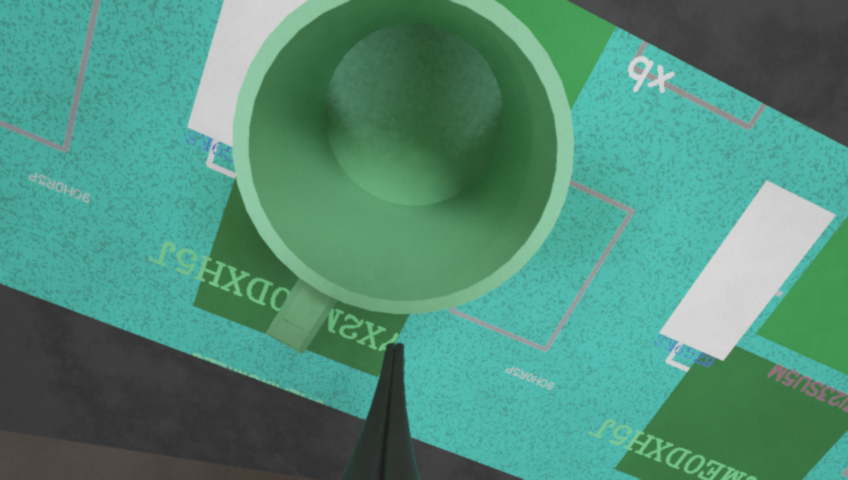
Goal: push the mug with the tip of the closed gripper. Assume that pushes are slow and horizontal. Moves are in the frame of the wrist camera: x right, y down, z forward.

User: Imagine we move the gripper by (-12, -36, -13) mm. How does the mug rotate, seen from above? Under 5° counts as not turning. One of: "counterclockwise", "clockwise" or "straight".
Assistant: clockwise

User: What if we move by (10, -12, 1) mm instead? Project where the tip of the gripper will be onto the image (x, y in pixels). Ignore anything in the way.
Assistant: (430, 307)

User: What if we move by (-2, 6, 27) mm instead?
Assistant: (394, 349)

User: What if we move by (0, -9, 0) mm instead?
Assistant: (395, 320)

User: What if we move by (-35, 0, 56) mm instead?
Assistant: (319, 319)

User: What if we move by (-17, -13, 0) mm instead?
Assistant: (339, 304)

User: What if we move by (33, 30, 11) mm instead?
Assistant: (498, 433)

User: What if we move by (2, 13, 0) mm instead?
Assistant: (400, 392)

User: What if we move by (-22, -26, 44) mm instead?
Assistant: (345, 256)
